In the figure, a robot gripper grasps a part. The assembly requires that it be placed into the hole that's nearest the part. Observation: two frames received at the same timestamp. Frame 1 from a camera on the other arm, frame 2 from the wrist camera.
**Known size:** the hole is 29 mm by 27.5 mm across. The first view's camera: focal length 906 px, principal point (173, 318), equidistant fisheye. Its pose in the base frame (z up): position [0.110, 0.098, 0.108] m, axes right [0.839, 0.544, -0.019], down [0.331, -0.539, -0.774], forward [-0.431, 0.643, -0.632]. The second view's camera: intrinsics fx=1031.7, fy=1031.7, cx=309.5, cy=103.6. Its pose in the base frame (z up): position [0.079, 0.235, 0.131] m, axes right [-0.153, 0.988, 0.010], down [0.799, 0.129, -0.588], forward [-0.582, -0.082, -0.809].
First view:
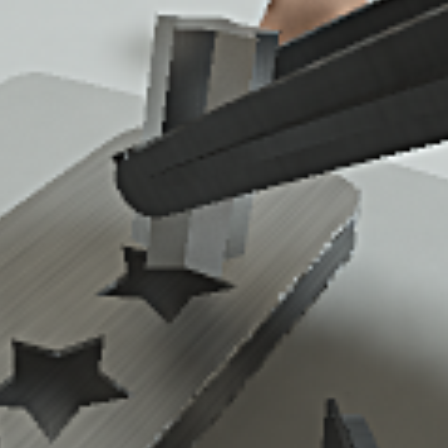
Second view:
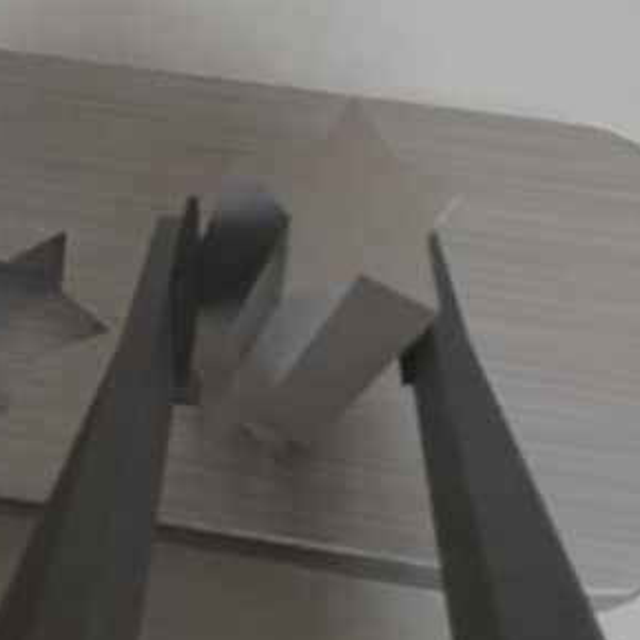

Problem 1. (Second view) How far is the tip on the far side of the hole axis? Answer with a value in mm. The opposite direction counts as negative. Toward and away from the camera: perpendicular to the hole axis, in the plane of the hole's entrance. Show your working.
The second view: tip at (253, 367), hole at (262, 354)
The first view: tip at (186, 253), hole at (165, 277)
Let g be the gap along the axis, d the offset away from the second view's camera, and s the offset to the right in the second view
s ≈ -1.3 mm
In the second view it looks -1.5 mm out along the axis: 0.38 g + 0.92 d + 0.01 s = -1.5
In the first view it looks 4.6 mm out along the axis: 0.8 g + 0.2 d + 0.56 s = 4.6
Solving: g = 7.9 mm, d = -4.9 mm
Final answer: -4.9
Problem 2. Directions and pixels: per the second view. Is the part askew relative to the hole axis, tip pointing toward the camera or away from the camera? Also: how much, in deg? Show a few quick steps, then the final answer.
Tip at (253, 367)
30 mm back along its center line: (314, 272)
If it were straight, that would be at (243, 256)
The difference has a component of 17.7 px toward the camera
At about 8.69 px/mm, that's 17.7 / 8.69 = 2.0 mm
Its upper end leans asin(2.0 / 30) = 4° that way, so its tip points away from the camera
Final answer: 4° away
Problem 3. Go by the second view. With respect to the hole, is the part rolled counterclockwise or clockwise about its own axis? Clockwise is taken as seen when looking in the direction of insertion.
Counterclockwise
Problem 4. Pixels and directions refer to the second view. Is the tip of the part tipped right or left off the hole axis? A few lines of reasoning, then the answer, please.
Tip at (253, 367)
30 mm back along its center line: (314, 272)
If it were straight, that would be at (243, 256)
The difference has a component of 69.8 px right
At about 9.66 px/mm, that's 69.8 / 9.66 = 7.2 mm
Its upper end leans asin(7.2 / 30) = 14° that way, so its tip points left
Final answer: Left
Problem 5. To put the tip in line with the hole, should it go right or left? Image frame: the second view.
Right
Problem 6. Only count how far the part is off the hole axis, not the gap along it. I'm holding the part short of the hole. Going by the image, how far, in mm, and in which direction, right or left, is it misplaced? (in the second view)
1.3 mm, left
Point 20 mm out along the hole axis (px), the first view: (163, 193)
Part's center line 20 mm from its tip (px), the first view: (199, 156)
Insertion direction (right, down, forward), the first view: [0.02, 0.77, 0.63]
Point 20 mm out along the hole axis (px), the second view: (257, 289)
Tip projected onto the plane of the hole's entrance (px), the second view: (255, 389)
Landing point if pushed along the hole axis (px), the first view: (186, 285)
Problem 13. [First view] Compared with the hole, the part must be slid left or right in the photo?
Left
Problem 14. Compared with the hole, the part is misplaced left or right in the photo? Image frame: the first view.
Right
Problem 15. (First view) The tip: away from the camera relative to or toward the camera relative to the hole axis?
Toward
